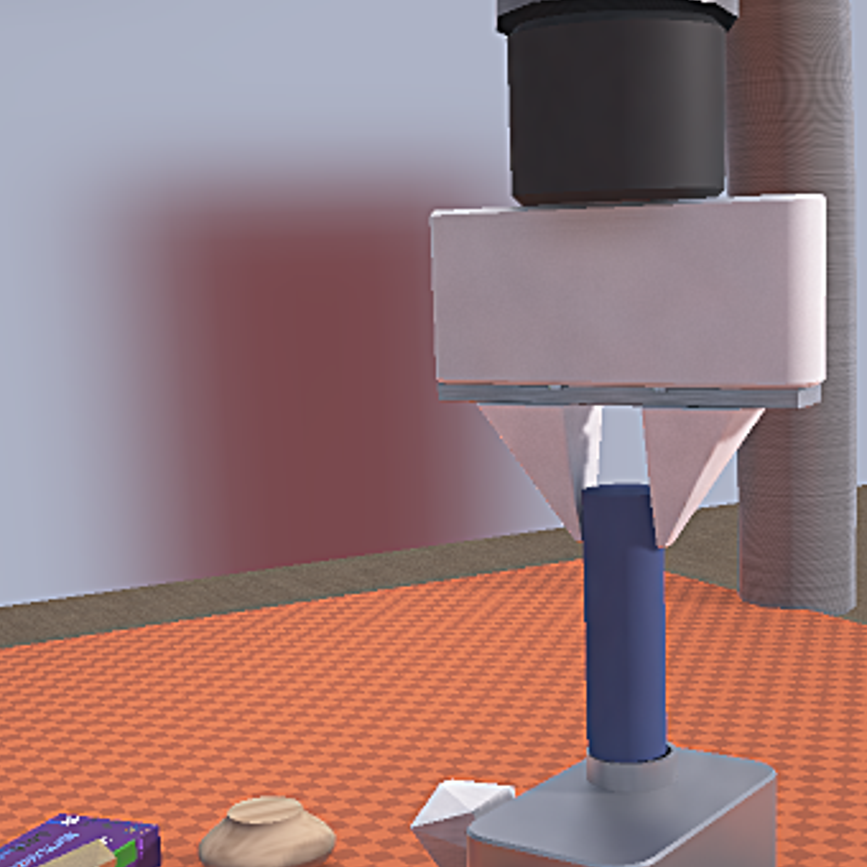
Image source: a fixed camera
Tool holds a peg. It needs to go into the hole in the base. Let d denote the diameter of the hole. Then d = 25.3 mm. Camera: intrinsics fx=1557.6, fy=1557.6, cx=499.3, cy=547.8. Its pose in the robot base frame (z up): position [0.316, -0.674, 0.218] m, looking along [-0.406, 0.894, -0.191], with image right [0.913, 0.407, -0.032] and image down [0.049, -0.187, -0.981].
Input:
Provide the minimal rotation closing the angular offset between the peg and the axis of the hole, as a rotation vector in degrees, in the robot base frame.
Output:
[0, 0, 0]

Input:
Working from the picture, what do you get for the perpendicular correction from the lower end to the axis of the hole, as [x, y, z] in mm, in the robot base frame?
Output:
[1.4, 0.4, 0.0]

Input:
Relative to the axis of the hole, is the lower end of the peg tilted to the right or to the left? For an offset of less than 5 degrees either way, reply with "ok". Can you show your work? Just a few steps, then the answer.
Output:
Lower end at (626, 749)
50 mm back along its center line: (624, 595)
If it were straight, that would be at (624, 595)
The difference has a component of 0.0 px to the left
At about 3.23 px/mm, that's 0.0 / 3.23 = 0.0 mm
Its top leans asin(0.0 / 50) = 0° that way
Answer: ok

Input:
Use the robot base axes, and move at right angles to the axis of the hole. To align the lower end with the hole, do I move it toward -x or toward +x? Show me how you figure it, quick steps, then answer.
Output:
Move to the right ≈ 1.5 mm, along [0.94, 0.34, 0.00]
Move further from the camera ≈ -0.1 mm, along [-0.34, 0.94, 0.00]
x: 1.5 × 0.94 + -0.1 × -0.34 = 1.4 mm
Answer: +x

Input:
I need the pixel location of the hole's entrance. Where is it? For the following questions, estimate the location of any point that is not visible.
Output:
(631, 749)

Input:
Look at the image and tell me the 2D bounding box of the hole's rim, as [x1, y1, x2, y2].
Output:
[591, 737, 671, 762]

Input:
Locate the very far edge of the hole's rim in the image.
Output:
(631, 737)

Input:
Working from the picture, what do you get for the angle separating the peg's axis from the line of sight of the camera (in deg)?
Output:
72 degrees

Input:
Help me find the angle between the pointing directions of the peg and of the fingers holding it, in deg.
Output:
0 degrees

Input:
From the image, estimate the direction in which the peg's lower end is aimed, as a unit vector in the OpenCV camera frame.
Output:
[0.03, 0.98, 0.19]

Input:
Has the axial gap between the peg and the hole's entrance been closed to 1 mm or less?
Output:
yes

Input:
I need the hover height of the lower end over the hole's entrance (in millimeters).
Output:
0.2 mm

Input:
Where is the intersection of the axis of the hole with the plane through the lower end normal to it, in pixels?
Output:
(631, 749)

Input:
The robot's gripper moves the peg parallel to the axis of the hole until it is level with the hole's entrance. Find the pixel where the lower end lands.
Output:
(626, 749)
